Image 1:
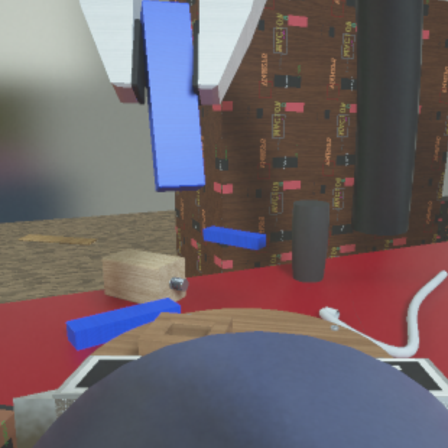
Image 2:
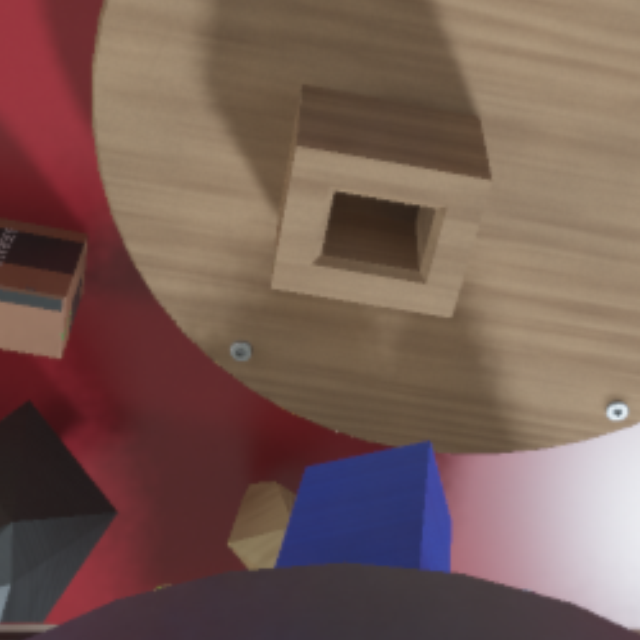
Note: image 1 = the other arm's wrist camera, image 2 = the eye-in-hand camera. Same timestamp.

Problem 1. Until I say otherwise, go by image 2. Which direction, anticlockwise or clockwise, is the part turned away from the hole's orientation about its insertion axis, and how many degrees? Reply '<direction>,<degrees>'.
anticlockwise,27

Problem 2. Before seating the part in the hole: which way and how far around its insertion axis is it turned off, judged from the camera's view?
counterclockwise 27°

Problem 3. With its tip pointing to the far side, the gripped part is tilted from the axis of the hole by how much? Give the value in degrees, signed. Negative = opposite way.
17

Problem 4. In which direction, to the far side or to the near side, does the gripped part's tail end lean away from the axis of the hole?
near side

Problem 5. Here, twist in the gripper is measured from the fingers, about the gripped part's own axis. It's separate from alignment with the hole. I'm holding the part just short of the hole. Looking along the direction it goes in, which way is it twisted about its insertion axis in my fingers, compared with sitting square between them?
Counterclockwise

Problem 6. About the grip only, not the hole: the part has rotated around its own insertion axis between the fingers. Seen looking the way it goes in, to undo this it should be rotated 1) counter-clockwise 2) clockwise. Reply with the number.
2

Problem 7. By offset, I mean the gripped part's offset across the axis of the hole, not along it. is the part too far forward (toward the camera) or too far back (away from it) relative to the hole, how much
too far back, 4.8 mm

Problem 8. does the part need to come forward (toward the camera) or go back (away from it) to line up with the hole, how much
forward, 4.8 mm
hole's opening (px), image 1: (187,327)
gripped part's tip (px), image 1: (179,189)
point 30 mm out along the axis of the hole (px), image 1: (185,265)
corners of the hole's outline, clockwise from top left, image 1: (172,320), (211,323), (203,336), (162,332)
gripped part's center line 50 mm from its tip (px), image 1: (168,66)
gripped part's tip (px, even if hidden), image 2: (379,492)
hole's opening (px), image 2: (378,236)
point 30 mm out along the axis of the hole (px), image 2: (380,328)
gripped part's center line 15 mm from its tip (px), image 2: (371,541)
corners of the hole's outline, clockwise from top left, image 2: (334,194), (436,212), (419,275), (320,258)
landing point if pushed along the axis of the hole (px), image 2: (373,258)
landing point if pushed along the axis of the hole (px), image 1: (184,332)

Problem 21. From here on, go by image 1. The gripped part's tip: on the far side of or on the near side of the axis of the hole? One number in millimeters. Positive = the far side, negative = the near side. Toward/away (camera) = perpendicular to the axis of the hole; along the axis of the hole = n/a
-4.7
